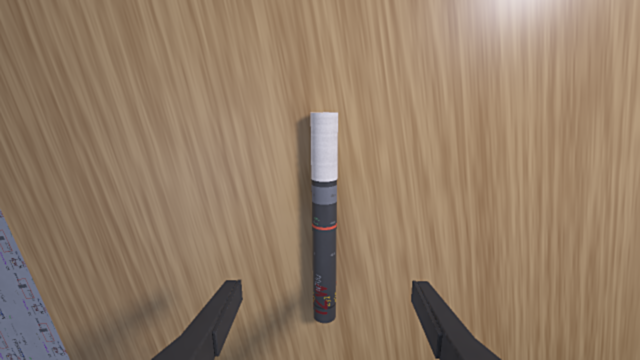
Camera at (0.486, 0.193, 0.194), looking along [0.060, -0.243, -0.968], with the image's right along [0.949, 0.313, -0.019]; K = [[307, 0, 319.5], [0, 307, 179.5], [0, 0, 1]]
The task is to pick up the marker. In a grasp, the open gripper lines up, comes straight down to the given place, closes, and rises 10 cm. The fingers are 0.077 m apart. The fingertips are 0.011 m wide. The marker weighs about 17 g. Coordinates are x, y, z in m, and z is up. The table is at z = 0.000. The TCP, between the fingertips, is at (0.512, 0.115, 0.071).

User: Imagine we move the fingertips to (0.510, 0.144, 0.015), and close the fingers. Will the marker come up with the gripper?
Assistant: No
